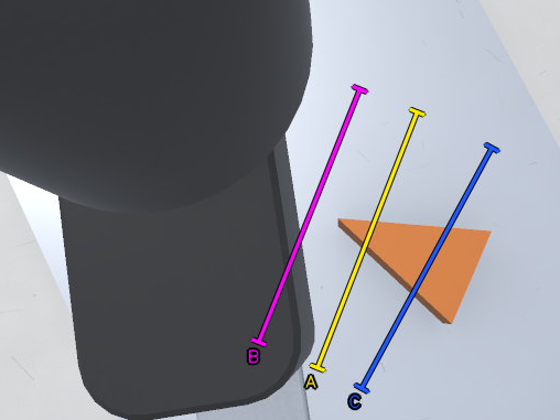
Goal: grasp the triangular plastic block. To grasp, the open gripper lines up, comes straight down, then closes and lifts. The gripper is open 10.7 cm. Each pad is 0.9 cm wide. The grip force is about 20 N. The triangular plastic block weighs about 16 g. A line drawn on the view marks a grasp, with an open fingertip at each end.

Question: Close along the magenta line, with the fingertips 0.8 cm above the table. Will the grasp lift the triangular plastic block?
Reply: No.
